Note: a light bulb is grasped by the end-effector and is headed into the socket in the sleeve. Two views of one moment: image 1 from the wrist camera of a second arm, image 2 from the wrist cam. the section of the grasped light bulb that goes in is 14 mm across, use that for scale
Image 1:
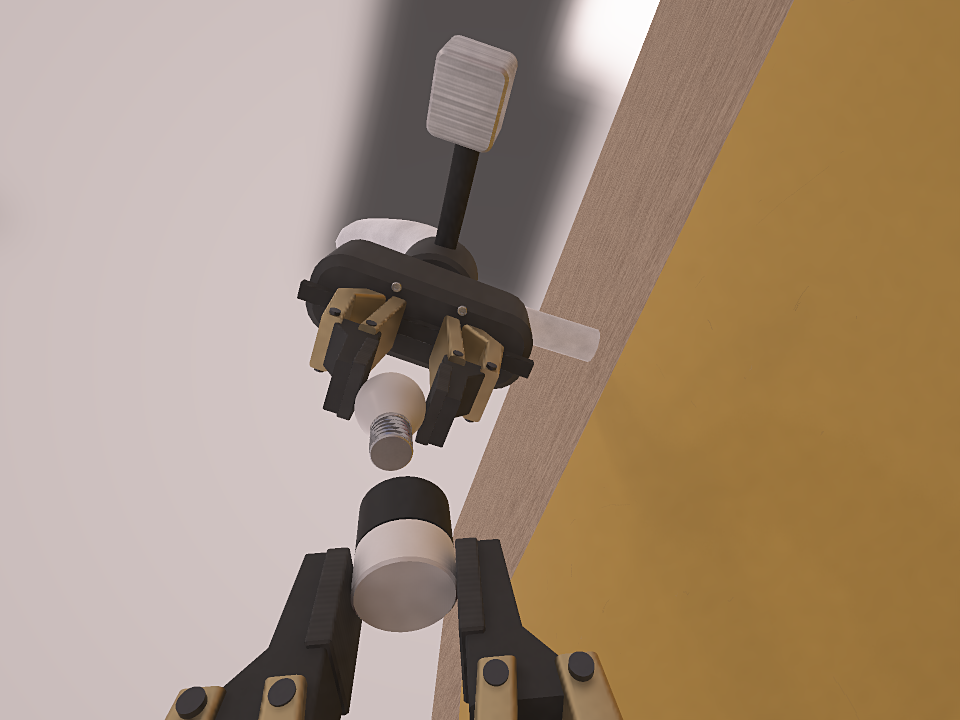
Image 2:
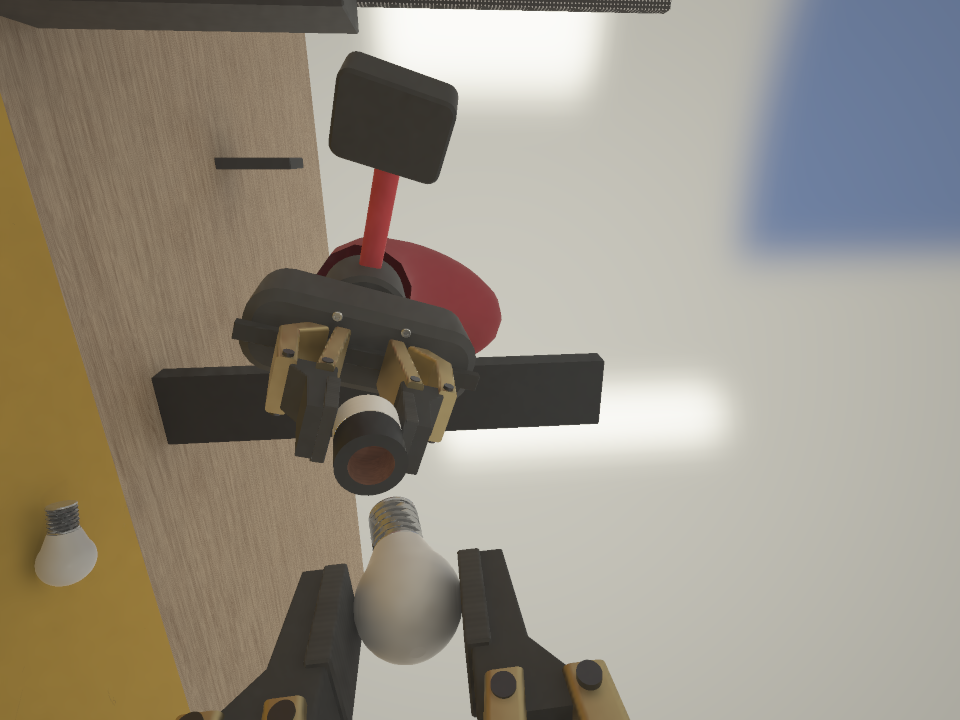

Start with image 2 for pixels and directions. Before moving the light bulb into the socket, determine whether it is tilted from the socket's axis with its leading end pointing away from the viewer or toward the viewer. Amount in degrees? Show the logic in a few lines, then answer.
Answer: If it were straight, the light bulb would be seen about 41° from end-on
It's seen about 44° from end-on
Its tail end leans 44 - 41 = 3° away from the viewer, so its leading end points toward the viewer
Final answer: Toward, 3 degrees
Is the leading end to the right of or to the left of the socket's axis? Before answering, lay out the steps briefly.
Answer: Leading end at (392, 513), socket at (371, 465)
Gap along the axis ≈ 24.7 mm
Pushed straight in, it lands at (384, 463)
Its miss has a component of 13.1 px to the right
Scale that way ≈ 3.13 px/mm
Offset = 13.1 / 3.13 = 4.2 mm
Final answer: Right
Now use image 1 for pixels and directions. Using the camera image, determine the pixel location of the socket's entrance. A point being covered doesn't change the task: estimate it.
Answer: (404, 511)
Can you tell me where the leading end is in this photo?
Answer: (391, 453)
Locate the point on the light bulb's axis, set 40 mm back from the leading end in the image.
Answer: (390, 394)
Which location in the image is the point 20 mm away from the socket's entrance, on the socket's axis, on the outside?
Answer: (404, 465)
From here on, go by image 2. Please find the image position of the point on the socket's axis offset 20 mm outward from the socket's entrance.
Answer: (376, 505)
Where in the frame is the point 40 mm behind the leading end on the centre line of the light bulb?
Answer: (416, 641)
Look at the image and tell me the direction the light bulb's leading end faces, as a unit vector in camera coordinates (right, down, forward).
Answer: [-0.27, -0.45, 0.85]
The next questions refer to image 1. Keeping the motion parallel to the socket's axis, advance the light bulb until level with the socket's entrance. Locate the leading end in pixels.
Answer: (389, 509)
